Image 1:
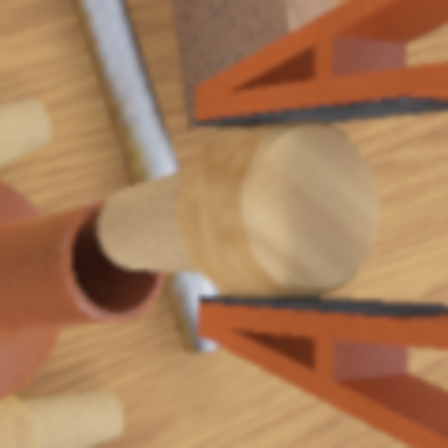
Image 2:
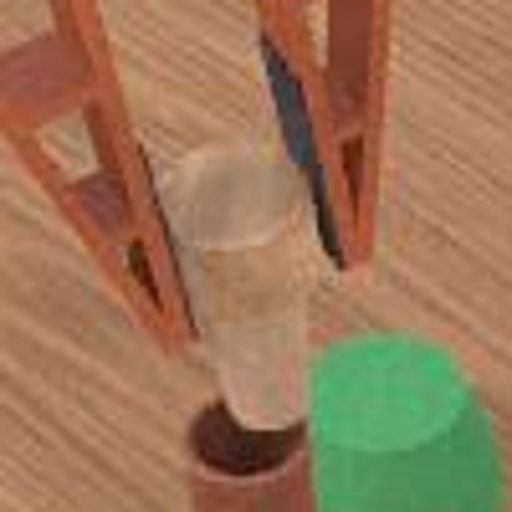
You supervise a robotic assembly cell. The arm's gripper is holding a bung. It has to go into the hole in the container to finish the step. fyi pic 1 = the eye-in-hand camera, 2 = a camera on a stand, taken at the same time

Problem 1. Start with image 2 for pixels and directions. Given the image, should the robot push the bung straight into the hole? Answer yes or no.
No. Swing the bung's tail end 3° right, pivoting on its tip. Shift the bung 4.5 mm left and 1.6 mm toward the camera. Then push it straight in.
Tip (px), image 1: (133, 228)
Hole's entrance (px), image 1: (116, 260)
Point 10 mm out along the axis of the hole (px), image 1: (149, 254)
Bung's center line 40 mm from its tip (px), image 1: (286, 210)
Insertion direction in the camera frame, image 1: [-0.60, 0.09, 0.79]
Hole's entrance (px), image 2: (245, 435)
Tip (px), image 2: (270, 401)
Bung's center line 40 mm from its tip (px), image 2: (236, 222)
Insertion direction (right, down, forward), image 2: [-0.02, 0.69, 0.73]
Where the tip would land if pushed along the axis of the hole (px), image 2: (273, 425)
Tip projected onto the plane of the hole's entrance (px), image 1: (114, 232)

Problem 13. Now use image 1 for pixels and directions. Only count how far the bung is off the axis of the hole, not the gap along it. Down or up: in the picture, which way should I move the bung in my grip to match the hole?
down

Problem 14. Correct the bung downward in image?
Yes
